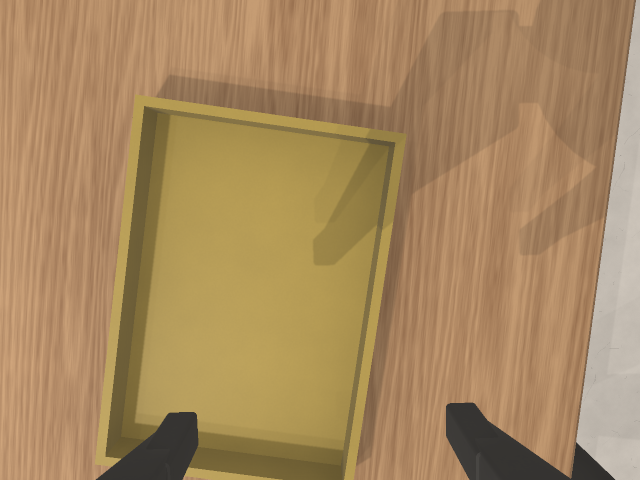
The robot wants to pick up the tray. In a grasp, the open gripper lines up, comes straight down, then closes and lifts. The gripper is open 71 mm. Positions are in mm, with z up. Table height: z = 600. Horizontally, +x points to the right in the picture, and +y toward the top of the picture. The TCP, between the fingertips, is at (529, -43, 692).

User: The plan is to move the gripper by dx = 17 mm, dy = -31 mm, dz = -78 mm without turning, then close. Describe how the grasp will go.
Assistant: It's held firmly, and lifts cleanly.

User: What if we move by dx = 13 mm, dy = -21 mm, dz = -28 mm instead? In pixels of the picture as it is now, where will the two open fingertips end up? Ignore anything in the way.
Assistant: (254, 452) and (461, 445)
